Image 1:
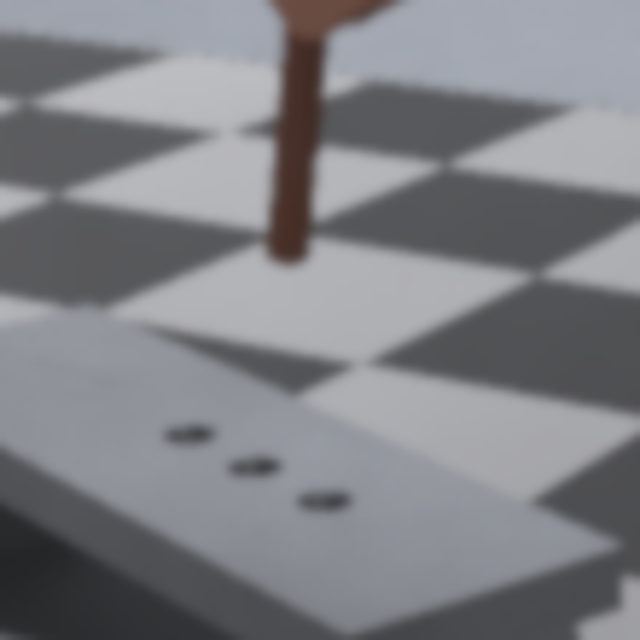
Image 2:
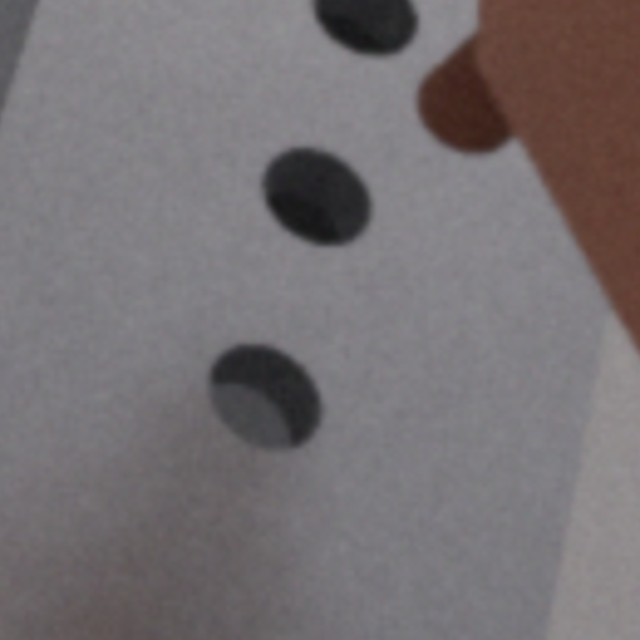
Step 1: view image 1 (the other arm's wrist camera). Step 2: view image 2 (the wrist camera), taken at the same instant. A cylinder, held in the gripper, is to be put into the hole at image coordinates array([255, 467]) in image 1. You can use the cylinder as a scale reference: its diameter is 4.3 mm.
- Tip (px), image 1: (286, 258)
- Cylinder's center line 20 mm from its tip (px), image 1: (303, 64)
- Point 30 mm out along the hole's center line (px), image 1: (243, 174)
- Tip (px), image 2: (463, 111)
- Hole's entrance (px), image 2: (316, 196)
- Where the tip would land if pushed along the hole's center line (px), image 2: (342, 275)
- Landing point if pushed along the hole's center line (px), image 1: (294, 472)
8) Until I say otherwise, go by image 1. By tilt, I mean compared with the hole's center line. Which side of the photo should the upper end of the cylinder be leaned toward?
The left.
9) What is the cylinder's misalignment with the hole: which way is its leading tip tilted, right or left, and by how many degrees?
Left, 6 degrees
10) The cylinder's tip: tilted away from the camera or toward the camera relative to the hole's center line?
Away
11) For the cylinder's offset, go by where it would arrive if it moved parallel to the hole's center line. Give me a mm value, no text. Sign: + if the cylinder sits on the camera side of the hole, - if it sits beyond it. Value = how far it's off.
2.1
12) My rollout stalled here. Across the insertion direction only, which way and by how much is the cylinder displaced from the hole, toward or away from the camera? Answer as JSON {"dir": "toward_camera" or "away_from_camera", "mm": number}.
{"dir": "toward_camera", "mm": 2.1}
